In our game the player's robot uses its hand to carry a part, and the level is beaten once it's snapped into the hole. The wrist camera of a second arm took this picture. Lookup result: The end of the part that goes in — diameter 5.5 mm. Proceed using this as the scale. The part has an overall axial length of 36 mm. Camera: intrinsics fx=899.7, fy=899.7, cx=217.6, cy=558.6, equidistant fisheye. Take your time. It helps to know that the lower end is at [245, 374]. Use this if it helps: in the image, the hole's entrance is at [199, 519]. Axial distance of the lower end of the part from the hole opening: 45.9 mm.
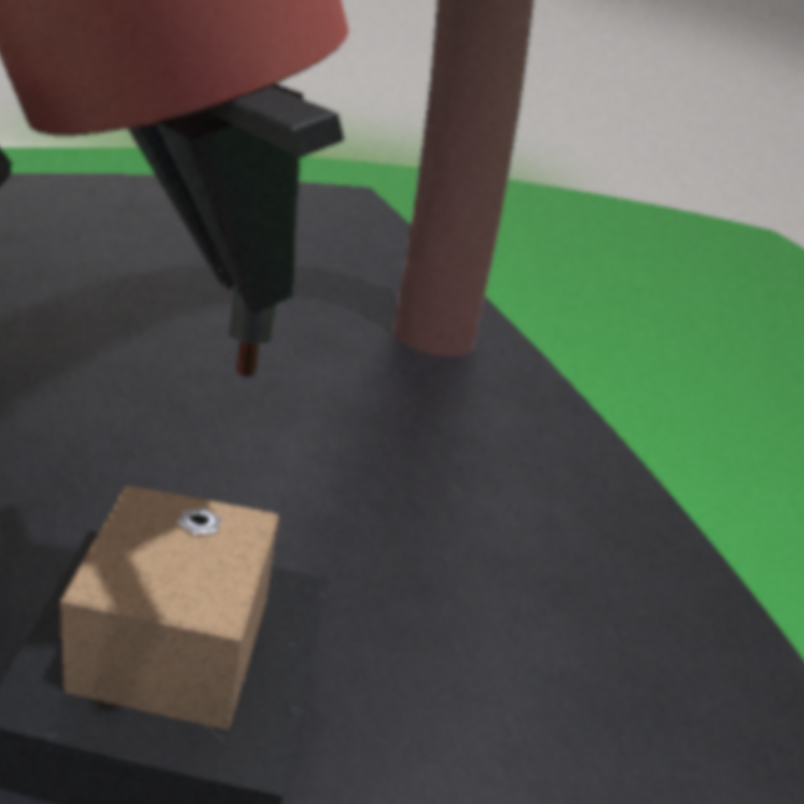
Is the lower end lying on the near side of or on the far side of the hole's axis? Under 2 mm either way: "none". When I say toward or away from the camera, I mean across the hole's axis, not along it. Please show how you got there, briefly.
Lower end at [245, 374], hole at [199, 519]
Gap along the axis ≈ 45.9 mm
Pushed straight in, it lands at [230, 514]
Its miss has a component of 8.1 px to the far side
Scale that way ≈ 1.96 px/mm
Offset = 8.1 / 1.96 = 4.1 mm
Final answer: Far side
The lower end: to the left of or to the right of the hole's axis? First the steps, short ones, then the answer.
Lower end at [245, 374], hole at [199, 519]
Gap along the axis ≈ 45.9 mm
Pushed straight in, it lands at [230, 514]
Its miss has a component of 29.6 px right
Scale that way ≈ 3.41 px/mm
Offset = 29.6 / 3.41 = 8.7 mm
Final answer: Right
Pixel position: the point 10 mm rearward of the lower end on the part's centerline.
[249, 339]
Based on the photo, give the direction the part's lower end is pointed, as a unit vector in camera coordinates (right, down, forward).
[-0.10, 0.84, 0.53]
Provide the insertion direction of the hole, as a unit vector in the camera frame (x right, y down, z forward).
[-0.08, 0.79, 0.61]
